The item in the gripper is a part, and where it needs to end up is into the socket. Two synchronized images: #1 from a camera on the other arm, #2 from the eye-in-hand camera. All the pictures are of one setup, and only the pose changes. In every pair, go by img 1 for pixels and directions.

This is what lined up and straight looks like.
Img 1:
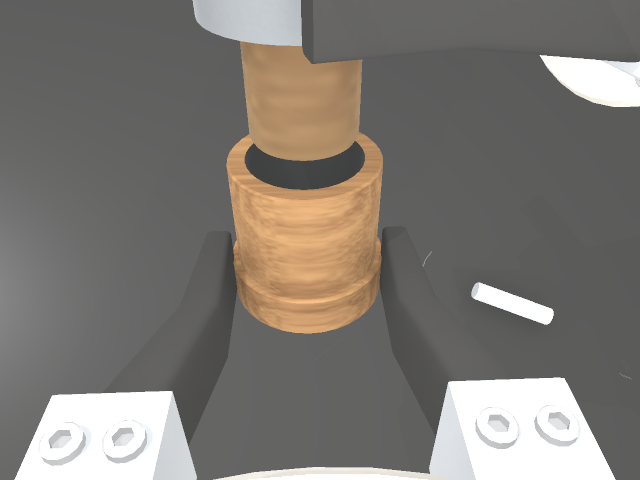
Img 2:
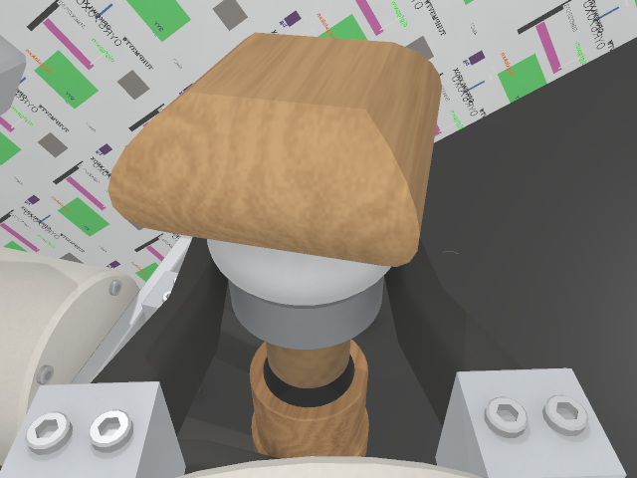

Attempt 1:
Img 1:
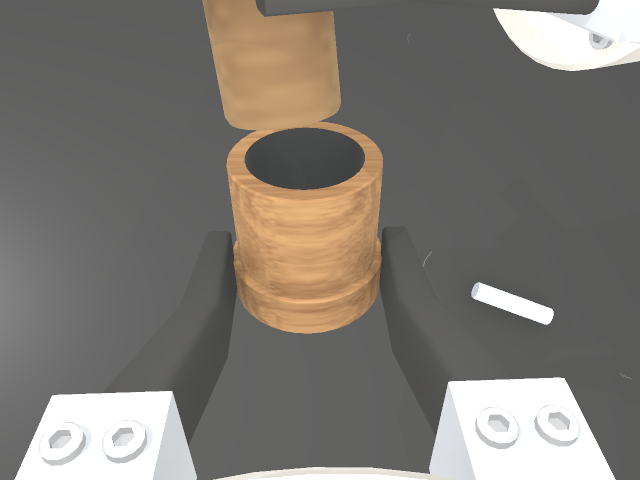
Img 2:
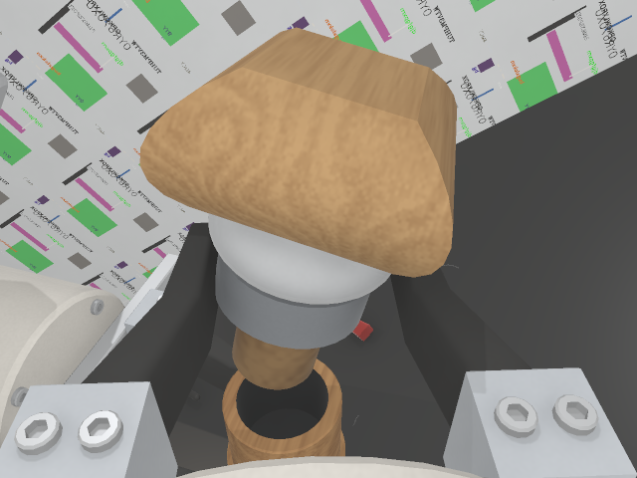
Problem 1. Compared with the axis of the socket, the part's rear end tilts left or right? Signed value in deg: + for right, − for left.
-5
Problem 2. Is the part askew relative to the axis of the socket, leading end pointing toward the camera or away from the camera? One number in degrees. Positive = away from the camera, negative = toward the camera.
-12

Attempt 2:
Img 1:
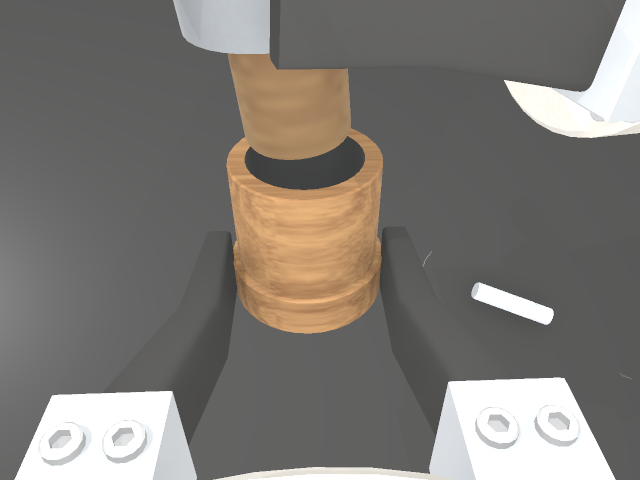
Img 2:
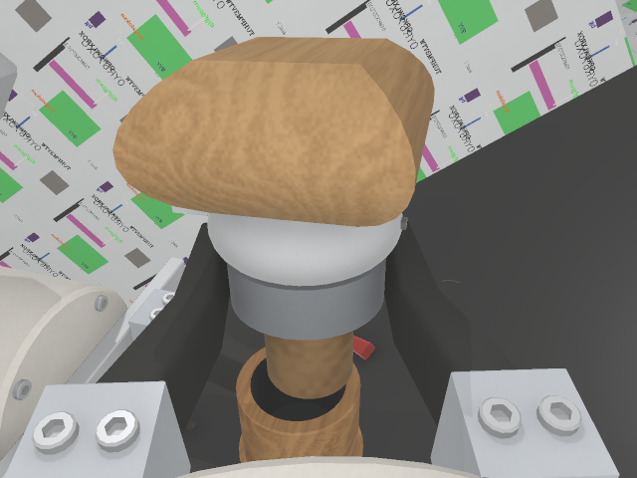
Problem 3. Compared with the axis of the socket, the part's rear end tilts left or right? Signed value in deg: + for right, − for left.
-5
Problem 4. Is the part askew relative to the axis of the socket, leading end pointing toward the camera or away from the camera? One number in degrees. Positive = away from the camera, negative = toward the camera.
2

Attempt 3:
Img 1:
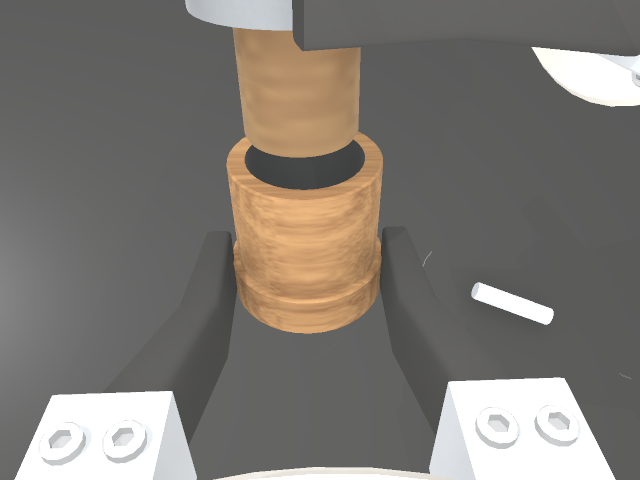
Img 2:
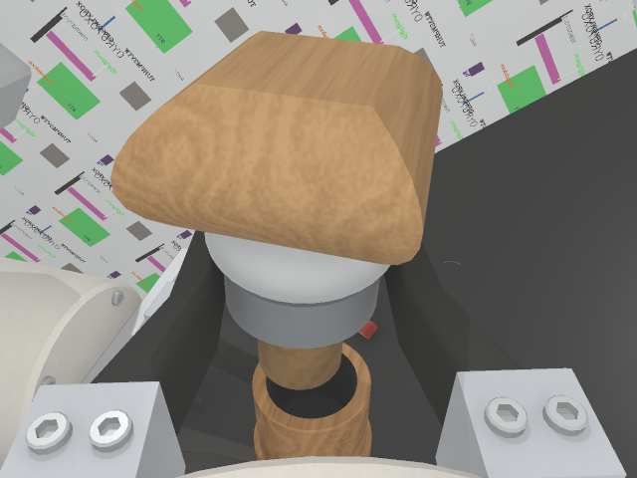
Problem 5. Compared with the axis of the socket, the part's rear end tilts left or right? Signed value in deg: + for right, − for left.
-1
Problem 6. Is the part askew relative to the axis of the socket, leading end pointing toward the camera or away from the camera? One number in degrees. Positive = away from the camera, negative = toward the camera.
-2

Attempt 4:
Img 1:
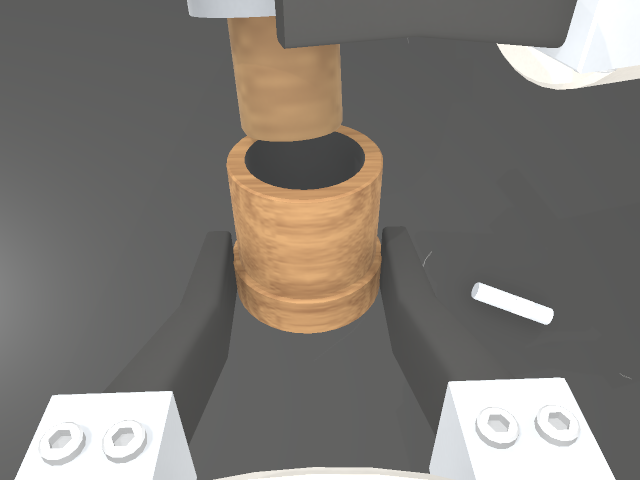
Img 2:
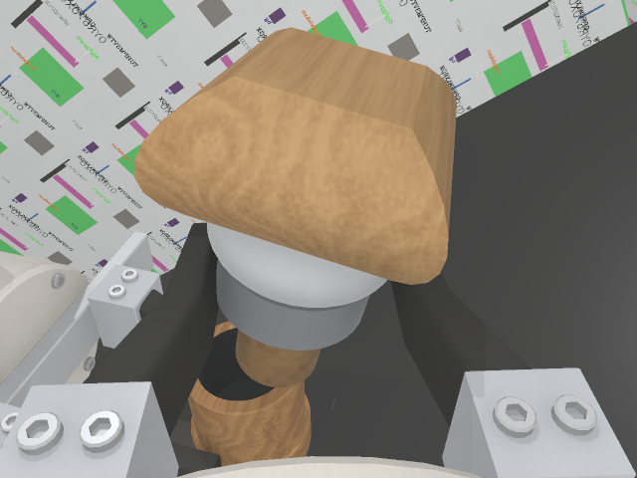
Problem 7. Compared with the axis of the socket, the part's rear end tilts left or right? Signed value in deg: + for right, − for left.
-3
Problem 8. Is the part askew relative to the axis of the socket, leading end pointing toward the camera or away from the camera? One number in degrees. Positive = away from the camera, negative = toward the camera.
-12
